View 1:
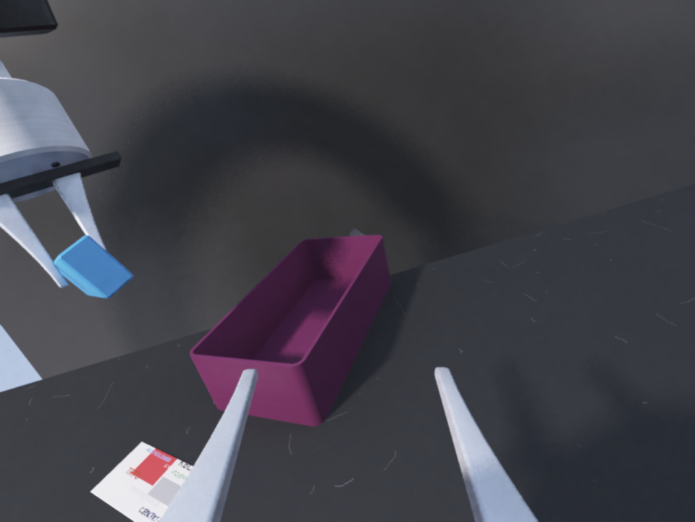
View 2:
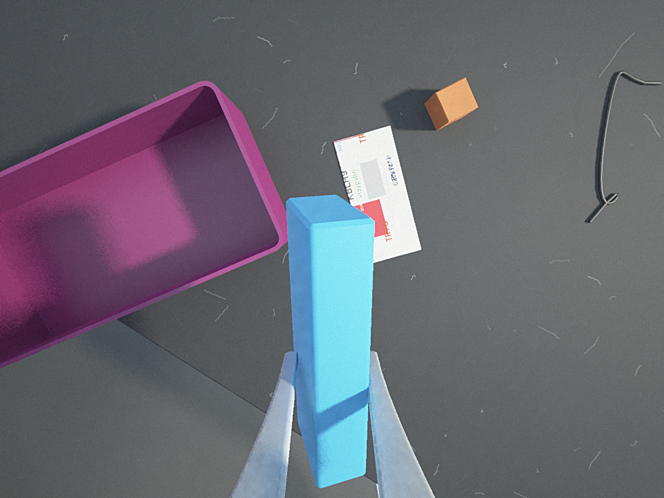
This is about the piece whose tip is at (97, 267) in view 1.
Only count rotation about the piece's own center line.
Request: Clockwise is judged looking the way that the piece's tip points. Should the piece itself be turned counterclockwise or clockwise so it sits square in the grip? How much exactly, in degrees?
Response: counterclockwise, 17 deg
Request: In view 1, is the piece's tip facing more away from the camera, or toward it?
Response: toward
